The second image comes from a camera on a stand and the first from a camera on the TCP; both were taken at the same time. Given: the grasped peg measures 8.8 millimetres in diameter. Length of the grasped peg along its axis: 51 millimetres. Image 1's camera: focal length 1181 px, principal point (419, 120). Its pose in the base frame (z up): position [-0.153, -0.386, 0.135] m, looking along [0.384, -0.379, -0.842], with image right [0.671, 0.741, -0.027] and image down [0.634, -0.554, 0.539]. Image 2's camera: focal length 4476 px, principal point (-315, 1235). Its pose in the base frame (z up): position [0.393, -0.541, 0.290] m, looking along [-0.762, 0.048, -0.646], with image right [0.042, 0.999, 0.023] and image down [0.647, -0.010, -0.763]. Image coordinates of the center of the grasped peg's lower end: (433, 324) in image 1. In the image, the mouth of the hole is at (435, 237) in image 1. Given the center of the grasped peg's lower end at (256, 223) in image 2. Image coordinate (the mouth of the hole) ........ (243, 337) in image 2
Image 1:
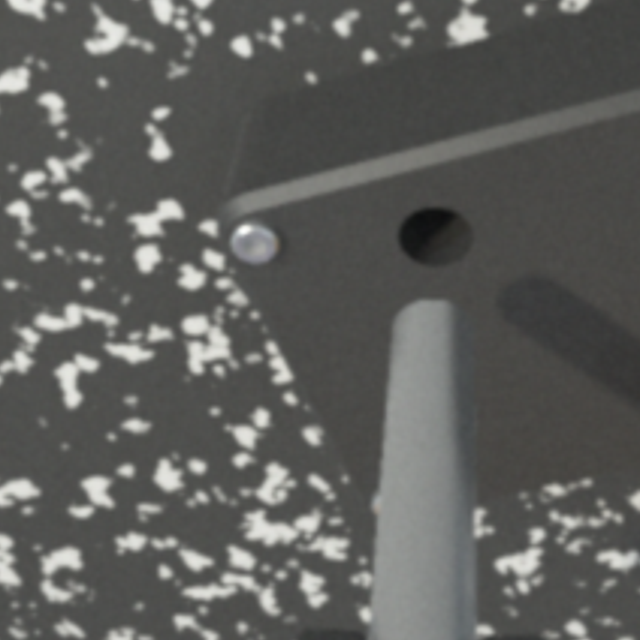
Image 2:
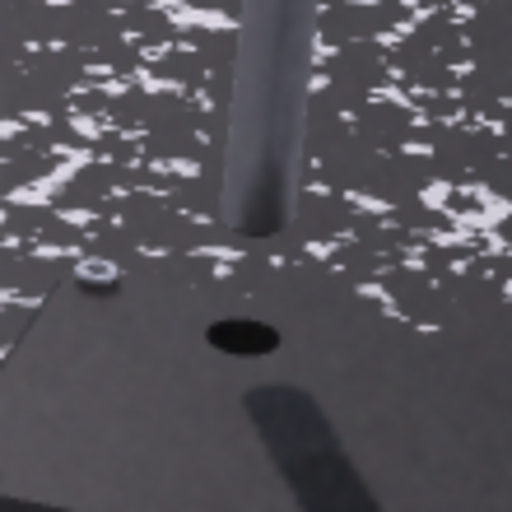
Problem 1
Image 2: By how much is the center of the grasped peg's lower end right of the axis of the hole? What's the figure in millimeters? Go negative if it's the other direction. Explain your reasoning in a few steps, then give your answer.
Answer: Leading end at (256, 223), hole at (243, 337)
Gap along the axis ≈ 15.3 mm
Pushed straight in, it lands at (243, 337)
Its miss has a component of 0.2 px left
Scale that way ≈ 8.29 px/mm
Offset = 0.2 / 8.29 = 0.0 mm
Final answer: 0.0
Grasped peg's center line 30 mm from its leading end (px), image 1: (425, 558)
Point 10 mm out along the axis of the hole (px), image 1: (434, 292)
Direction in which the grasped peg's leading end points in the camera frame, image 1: [0.03, -0.54, 0.84]
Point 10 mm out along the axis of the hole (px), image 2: (251, 262)
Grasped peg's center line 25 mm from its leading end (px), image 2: (277, 25)
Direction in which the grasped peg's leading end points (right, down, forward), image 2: [-0.02, 0.77, 0.64]
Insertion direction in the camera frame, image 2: [-0.02, 0.76, 0.65]
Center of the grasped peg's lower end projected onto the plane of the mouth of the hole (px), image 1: (435, 237)
